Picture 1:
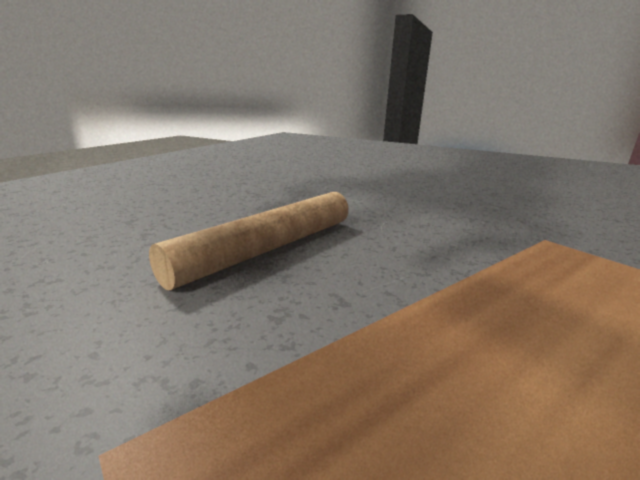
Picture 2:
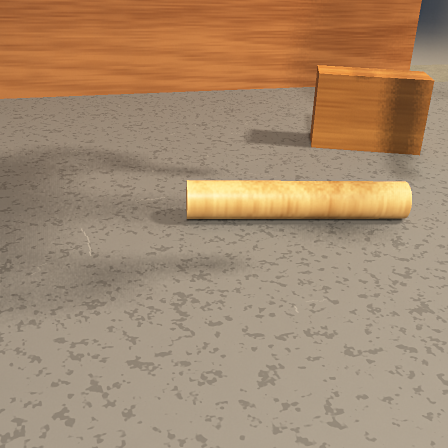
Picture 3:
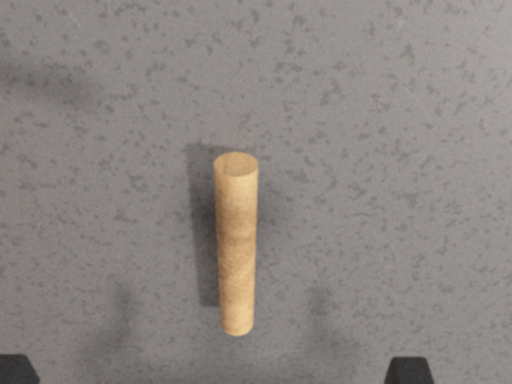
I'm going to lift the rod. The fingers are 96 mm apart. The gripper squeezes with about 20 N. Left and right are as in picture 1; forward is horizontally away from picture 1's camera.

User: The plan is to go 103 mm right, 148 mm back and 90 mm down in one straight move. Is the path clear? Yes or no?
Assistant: No
